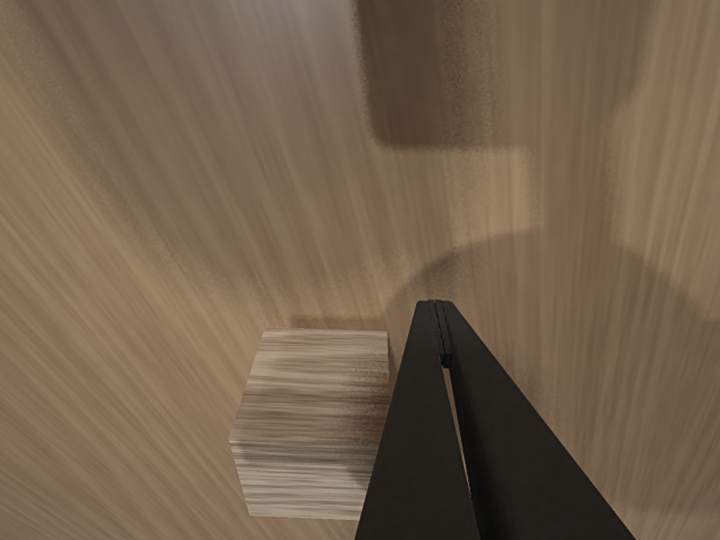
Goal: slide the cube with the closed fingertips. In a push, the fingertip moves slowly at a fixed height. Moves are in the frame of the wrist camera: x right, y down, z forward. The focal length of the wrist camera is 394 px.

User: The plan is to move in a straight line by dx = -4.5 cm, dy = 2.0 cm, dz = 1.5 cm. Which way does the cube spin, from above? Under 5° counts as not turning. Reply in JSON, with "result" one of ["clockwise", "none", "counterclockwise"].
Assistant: {"result": "counterclockwise"}

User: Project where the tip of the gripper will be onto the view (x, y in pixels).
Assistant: [272, 370]
